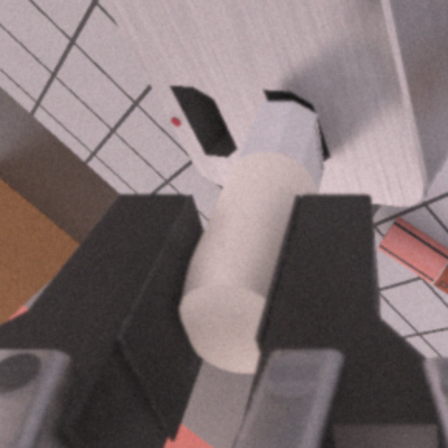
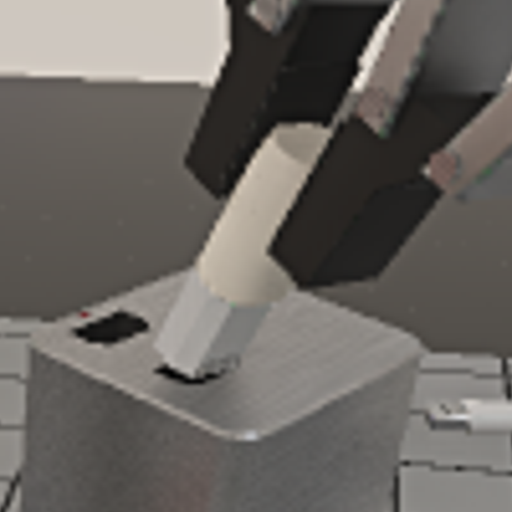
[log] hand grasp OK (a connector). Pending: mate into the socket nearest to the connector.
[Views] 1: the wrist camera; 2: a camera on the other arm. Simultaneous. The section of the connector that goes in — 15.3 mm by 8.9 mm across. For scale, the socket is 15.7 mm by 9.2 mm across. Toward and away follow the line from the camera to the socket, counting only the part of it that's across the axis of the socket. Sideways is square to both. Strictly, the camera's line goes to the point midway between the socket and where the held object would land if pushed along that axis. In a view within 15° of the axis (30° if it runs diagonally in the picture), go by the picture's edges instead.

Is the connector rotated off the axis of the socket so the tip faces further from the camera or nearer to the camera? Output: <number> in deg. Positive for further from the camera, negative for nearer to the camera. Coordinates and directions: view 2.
10
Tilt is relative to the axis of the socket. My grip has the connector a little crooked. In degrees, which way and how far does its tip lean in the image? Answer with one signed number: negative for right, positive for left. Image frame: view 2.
19°
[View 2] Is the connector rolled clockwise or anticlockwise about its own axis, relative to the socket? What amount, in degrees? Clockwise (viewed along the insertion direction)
9° clockwise
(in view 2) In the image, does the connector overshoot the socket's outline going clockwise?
Yes.
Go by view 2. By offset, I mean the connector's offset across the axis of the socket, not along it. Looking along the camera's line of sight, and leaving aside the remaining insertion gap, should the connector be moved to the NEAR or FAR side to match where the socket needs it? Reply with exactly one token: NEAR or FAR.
FAR
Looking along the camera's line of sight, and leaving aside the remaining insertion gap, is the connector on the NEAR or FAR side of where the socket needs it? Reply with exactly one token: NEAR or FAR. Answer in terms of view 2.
NEAR
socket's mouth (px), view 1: [300, 130]
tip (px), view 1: [295, 141]
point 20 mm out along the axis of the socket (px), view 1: [240, 203]
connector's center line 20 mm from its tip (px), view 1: [273, 210]
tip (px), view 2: [198, 357]
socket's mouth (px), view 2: [199, 367]
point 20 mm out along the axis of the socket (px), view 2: [213, 261]
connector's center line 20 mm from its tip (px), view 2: [247, 269]
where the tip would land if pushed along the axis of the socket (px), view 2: [196, 368]
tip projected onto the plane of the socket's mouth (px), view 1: [301, 134]
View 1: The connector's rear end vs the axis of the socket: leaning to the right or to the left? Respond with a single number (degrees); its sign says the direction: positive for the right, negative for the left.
11
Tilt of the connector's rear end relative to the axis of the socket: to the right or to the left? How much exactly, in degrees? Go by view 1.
11° right
